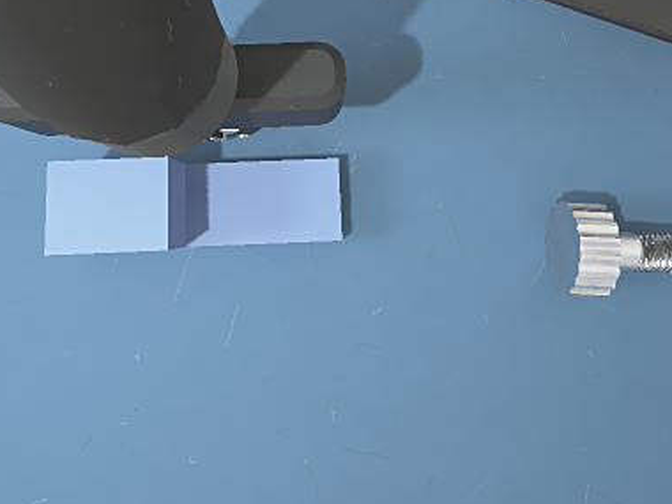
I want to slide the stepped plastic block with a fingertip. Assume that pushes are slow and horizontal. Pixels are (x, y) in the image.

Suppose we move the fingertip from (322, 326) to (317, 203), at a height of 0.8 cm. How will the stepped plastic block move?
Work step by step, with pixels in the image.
In the image, it goes mostly up.
The center of mass is at (169, 205). Projected to the push's height, it's at (175, 206).
The push's line passes right of the center of mass.
Pushing up, right of the center of mass, turns it counterclockwise.
Answer: It slides, and turns counterclockwise by about 15° (seen from above).
